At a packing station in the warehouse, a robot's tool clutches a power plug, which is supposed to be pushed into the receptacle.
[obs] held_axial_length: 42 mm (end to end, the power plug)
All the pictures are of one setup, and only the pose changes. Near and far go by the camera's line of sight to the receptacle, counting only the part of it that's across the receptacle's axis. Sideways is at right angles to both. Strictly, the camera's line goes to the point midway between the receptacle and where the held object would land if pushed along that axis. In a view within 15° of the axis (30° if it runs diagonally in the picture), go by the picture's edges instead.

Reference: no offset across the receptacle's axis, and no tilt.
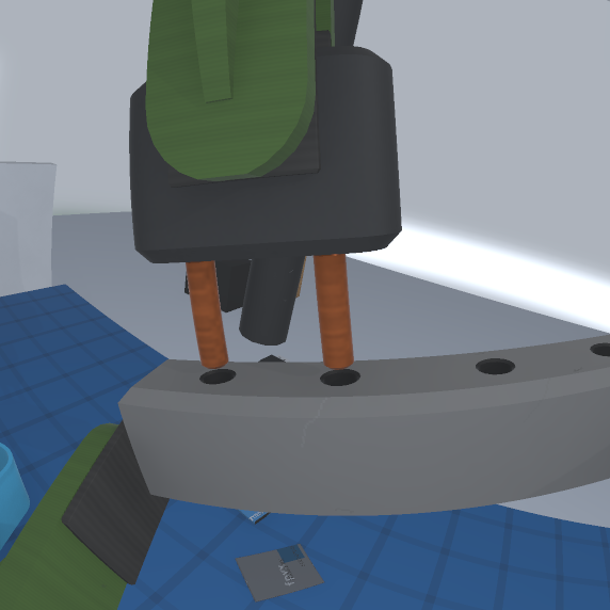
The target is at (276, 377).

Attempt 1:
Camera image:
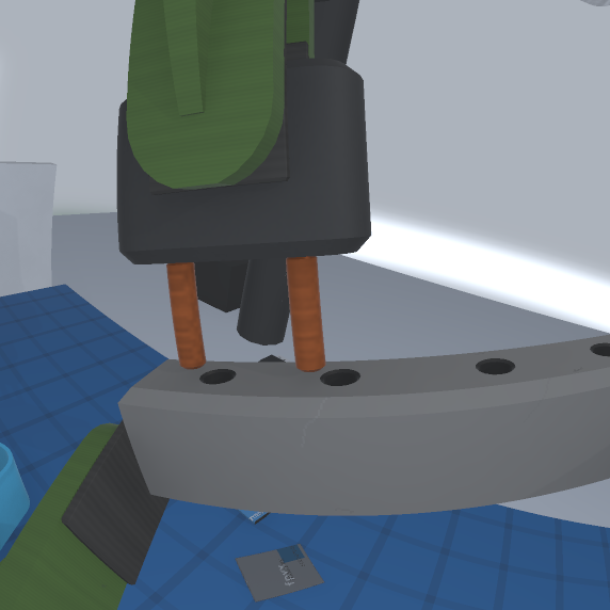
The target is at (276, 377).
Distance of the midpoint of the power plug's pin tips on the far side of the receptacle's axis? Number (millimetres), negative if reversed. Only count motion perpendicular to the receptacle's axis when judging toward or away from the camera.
1.6

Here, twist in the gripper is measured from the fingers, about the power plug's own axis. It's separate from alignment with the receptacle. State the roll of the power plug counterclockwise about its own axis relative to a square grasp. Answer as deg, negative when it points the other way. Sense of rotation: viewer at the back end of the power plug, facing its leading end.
0.0

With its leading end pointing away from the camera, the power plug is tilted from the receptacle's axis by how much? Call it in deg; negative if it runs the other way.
-3.0

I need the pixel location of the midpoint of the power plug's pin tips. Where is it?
(249, 367)

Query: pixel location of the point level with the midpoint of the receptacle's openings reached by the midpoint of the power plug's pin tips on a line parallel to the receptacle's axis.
(250, 376)

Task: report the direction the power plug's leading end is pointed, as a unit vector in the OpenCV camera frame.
[0.06, 1.00, 0.05]

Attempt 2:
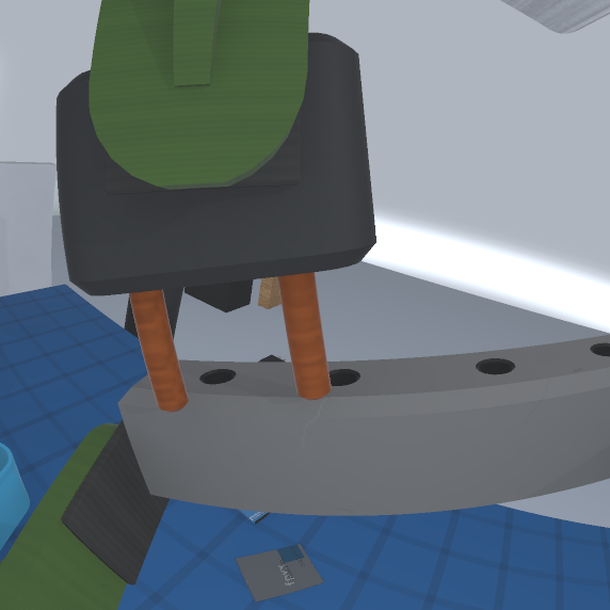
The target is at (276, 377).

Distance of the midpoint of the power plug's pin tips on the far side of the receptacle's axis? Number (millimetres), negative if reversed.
-7.4

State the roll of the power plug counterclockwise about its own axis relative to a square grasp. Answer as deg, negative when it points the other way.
-7.2

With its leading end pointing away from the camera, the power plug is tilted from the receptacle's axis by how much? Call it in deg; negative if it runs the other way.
0.0

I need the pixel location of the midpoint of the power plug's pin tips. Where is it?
(242, 401)

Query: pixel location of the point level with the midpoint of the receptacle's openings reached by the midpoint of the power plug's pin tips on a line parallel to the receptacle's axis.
(242, 405)

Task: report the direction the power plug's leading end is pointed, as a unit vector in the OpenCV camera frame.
[0.10, 0.99, 0.12]

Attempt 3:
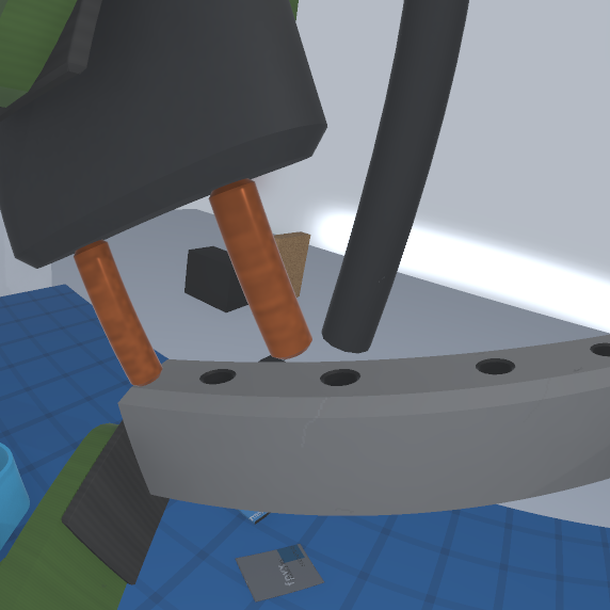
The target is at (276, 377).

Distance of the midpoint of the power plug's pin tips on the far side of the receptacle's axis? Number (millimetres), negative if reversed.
-14.4

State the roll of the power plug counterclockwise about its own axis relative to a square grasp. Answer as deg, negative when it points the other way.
12.7

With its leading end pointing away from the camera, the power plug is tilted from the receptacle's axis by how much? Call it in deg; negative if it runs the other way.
1.2

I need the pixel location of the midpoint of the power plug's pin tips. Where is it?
(212, 367)

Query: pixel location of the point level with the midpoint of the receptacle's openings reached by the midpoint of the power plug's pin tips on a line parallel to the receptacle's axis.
(228, 436)

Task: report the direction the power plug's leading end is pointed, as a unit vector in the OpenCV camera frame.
[0.29, 0.93, 0.22]

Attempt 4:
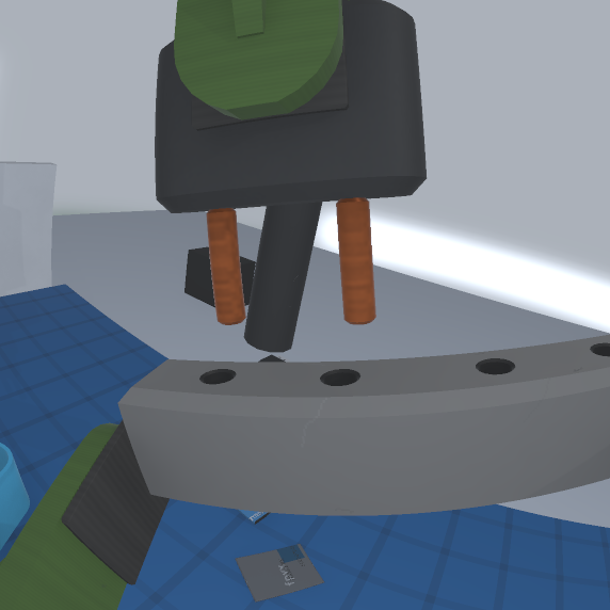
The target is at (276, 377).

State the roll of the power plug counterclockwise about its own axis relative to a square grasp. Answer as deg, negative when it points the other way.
-4.1

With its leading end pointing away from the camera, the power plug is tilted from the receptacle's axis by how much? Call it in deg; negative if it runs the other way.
-1.1

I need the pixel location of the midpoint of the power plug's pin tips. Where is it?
(292, 322)

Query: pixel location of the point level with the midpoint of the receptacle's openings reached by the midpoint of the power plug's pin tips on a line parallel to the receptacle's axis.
(299, 377)

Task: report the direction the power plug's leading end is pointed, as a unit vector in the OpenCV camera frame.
[0.06, 0.99, 0.08]

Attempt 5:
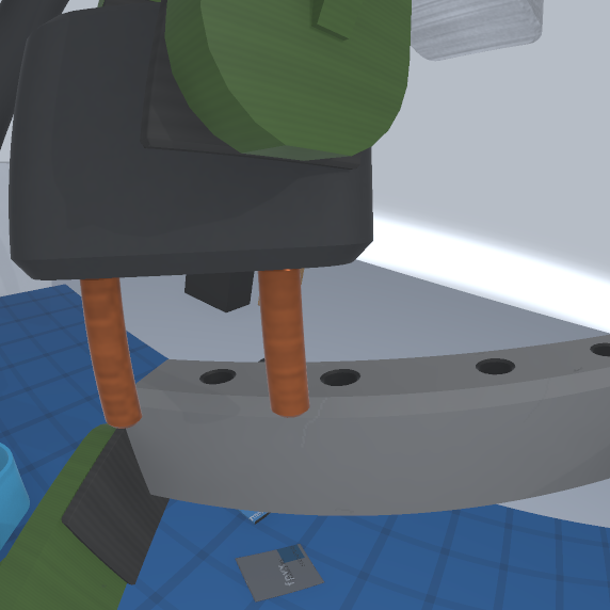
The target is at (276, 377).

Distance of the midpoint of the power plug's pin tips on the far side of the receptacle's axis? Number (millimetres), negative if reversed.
-14.3

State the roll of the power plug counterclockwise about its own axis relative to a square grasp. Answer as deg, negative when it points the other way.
-31.7

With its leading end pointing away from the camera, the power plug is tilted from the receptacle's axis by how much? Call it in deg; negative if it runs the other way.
-1.3

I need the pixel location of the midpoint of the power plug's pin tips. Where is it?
(206, 418)

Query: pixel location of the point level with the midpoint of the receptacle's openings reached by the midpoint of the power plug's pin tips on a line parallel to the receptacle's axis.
(211, 439)

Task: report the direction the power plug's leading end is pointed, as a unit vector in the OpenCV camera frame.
[0.02, 1.00, 0.06]

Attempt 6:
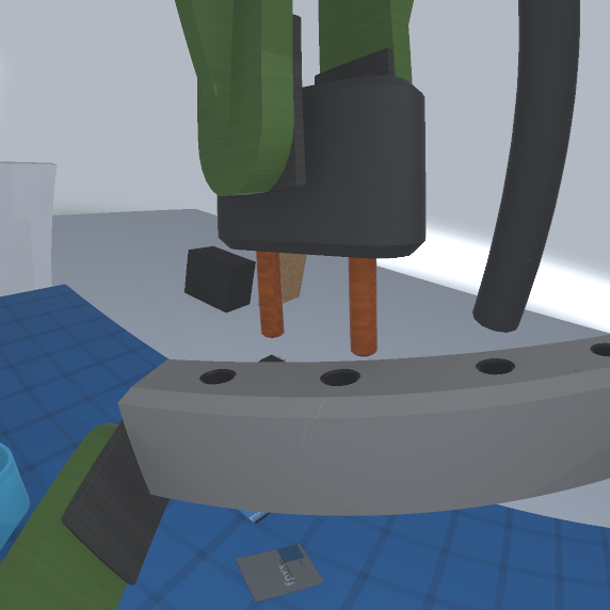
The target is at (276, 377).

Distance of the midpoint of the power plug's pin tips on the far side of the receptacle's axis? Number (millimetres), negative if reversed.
11.1

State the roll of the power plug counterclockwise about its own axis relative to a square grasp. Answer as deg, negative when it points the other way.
15.2

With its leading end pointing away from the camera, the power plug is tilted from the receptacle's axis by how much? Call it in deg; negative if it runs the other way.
1.0

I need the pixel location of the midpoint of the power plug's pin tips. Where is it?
(315, 343)

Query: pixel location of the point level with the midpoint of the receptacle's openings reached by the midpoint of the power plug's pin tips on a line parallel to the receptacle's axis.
(315, 347)

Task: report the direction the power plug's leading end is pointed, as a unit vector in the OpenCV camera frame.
[0.00, 0.99, 0.11]

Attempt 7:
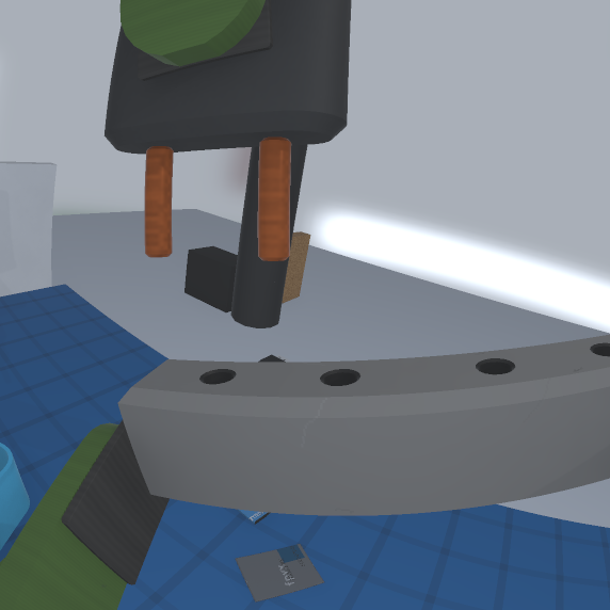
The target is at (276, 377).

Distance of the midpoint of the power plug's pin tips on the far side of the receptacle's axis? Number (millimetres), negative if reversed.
3.2

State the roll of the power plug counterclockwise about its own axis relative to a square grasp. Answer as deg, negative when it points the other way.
-4.1

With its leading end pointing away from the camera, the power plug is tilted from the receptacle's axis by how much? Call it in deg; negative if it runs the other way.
-0.6

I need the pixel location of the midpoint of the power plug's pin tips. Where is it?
(212, 258)

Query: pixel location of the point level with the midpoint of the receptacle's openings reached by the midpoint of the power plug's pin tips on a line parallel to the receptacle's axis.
(229, 375)

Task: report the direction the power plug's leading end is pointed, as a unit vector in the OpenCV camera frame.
[-0.01, 1.00, 0.06]
